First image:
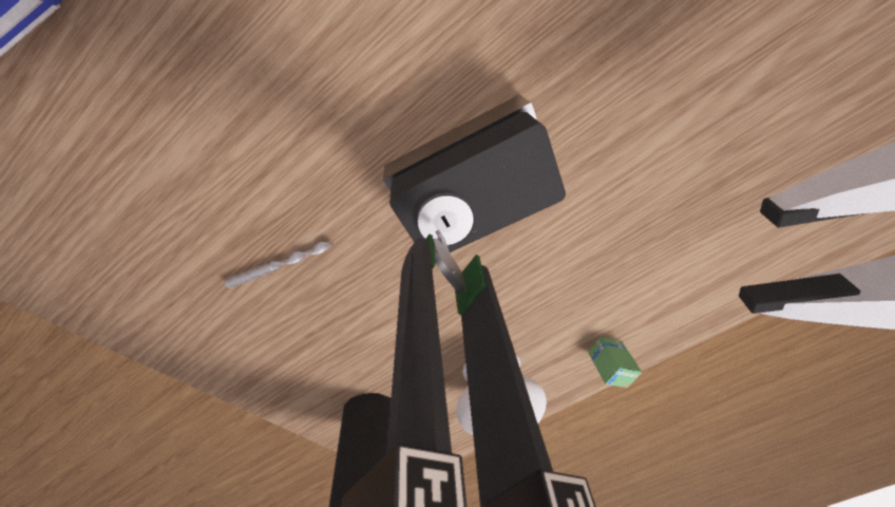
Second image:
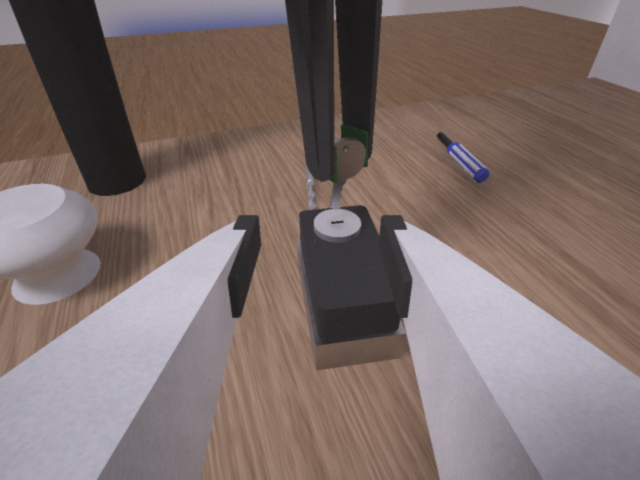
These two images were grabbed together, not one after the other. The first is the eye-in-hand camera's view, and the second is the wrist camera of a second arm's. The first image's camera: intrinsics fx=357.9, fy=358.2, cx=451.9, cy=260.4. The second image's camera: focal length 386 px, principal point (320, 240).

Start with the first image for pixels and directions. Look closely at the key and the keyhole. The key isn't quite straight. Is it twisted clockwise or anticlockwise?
anticlockwise

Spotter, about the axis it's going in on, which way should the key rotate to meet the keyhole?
Clockwise

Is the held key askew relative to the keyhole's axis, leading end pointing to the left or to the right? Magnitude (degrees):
Left, 3.0°

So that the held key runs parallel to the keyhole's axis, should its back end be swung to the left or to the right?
Left

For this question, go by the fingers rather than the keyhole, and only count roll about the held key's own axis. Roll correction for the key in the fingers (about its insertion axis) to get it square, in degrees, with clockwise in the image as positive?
-26.4°

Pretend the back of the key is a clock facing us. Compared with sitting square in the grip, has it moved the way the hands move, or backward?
It has moved the way the hands move, 26.4°.

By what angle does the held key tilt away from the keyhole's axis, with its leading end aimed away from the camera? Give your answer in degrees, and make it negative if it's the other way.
+5.5

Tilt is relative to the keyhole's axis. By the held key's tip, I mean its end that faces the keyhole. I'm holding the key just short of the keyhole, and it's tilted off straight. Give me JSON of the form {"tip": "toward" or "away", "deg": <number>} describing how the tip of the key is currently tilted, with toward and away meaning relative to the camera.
{"tip": "away", "deg": 5.5}

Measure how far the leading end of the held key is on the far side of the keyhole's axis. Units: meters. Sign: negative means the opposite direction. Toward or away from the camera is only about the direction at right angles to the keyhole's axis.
+0.0017

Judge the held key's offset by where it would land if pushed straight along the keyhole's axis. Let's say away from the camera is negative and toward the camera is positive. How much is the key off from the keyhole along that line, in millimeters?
-1.7 mm
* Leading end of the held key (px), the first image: (438, 232)
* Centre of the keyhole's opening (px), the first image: (445, 221)
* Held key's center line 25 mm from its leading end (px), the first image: (444, 253)
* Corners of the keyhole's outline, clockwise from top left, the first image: (440, 216), (444, 214), (450, 226), (446, 228)
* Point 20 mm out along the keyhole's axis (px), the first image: (449, 240)
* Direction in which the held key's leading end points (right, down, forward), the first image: [-0.15, -0.48, 0.86]
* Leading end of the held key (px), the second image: (335, 208)
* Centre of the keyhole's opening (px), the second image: (337, 222)
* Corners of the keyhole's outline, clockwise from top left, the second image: (330, 221), (343, 220), (344, 222), (331, 224)
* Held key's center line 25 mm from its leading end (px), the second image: (340, 177)
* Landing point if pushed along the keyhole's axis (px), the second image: (335, 217)
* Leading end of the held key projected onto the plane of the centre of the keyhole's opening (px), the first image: (437, 225)
